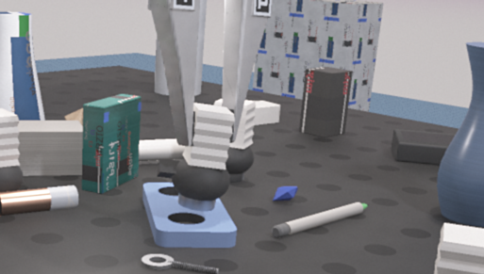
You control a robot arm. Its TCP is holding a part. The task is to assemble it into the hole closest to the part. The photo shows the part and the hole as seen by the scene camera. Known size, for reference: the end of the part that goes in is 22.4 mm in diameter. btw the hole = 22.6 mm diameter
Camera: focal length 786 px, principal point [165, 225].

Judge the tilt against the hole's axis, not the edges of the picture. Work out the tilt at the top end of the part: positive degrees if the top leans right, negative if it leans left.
+6°
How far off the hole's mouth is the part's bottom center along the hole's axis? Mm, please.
7.8 mm
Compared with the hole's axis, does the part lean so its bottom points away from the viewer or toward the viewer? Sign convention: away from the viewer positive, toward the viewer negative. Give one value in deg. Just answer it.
-2
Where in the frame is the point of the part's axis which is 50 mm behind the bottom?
[210, 122]
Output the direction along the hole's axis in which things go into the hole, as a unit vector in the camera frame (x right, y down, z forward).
[-0.05, 0.94, 0.33]
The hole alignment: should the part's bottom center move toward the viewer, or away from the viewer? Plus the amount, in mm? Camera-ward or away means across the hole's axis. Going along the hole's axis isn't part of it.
toward, 1.6 mm
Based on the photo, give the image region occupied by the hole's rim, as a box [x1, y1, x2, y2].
[167, 212, 205, 224]
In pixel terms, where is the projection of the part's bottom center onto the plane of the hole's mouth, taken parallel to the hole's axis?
[195, 218]
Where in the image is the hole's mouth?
[186, 218]
